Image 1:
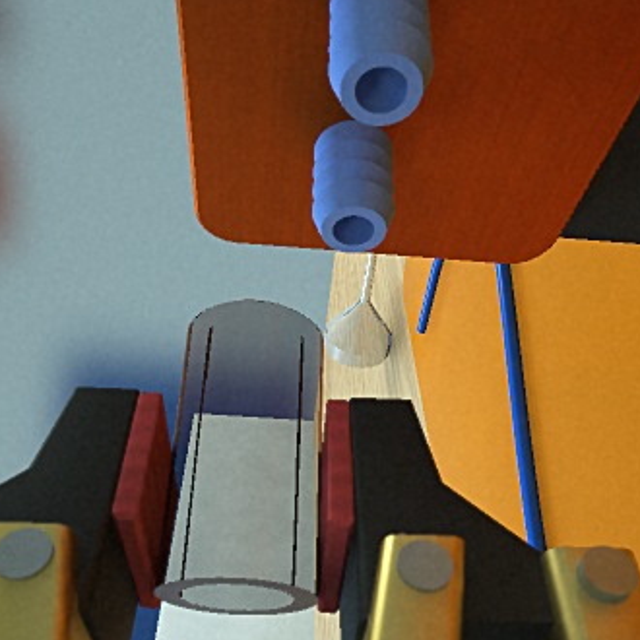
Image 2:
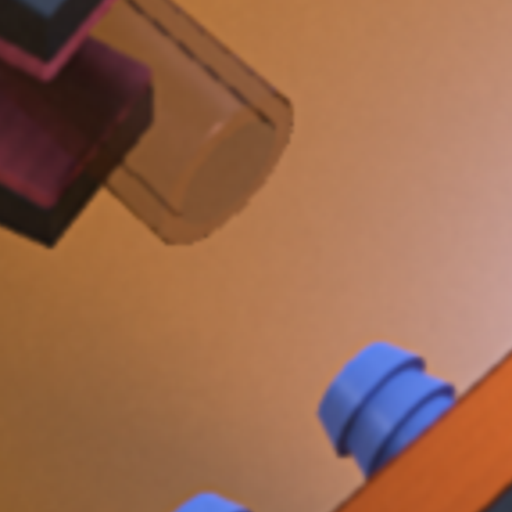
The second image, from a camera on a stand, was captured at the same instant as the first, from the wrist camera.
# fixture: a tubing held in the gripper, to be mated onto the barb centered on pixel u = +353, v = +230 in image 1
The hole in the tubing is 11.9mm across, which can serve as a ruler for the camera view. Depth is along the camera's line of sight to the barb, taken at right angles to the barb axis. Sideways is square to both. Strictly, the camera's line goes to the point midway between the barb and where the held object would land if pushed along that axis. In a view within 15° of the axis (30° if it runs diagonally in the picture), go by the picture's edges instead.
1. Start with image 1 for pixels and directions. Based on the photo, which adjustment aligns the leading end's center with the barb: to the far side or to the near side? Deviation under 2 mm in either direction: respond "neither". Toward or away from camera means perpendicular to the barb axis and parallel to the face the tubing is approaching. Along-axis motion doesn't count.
neither
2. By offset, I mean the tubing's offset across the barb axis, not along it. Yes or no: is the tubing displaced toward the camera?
No
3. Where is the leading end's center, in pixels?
(256, 340)
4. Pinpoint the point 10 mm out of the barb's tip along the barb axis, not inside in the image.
(353, 289)
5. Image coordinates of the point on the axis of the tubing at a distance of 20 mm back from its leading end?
(245, 490)
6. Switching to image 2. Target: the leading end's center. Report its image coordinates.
(228, 172)
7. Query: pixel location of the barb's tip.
(352, 381)
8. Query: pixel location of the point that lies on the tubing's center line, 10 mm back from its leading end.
(152, 105)
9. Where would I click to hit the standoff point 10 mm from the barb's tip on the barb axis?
(274, 309)
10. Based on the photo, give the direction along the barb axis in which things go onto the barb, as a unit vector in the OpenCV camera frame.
[0.67, 0.55, -0.49]
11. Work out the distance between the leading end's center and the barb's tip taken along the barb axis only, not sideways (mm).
17.9
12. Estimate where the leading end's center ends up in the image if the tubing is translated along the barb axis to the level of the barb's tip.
(372, 301)
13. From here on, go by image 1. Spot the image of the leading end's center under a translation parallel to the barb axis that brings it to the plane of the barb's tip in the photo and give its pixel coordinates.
(264, 231)
